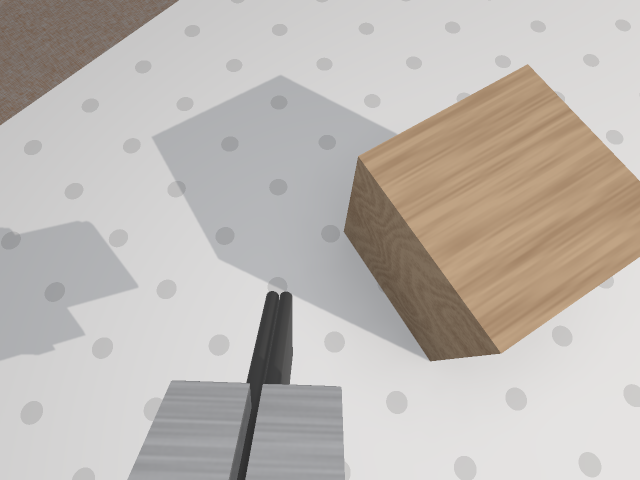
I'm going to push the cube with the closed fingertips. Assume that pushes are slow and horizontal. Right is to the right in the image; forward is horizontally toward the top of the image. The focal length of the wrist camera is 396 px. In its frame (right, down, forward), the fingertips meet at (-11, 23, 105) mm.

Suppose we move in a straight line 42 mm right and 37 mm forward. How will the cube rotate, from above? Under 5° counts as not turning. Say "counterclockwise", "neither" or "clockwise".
clockwise

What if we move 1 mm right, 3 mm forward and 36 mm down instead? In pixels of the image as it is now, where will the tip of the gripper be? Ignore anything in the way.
(292, 330)
